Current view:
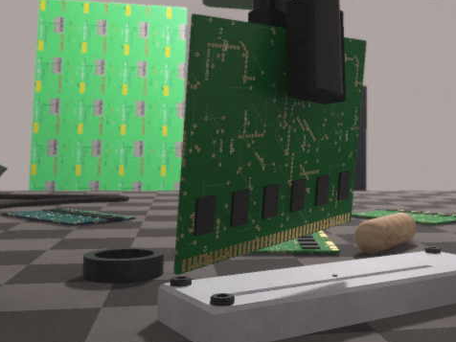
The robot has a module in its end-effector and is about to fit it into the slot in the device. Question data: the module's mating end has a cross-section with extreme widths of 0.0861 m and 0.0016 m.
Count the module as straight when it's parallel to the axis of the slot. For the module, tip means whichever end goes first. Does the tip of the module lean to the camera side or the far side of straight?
It leans to the far side, by 8°.
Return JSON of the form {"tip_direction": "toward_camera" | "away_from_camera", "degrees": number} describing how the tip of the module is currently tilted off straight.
{"tip_direction": "away_from_camera", "degrees": 8}
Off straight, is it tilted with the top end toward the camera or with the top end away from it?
Top toward
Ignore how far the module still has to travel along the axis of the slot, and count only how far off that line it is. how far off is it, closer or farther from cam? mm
closer, 14.4 mm
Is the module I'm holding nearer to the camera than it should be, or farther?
It's nearer than it should be.
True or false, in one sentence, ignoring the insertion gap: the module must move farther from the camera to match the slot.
True, it must move farther from the camera.
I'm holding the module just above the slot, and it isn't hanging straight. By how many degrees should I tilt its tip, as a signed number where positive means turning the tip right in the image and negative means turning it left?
4°
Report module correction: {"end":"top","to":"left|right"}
{"end":"top","to":"left"}
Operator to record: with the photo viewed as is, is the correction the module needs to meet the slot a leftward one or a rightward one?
Rightward
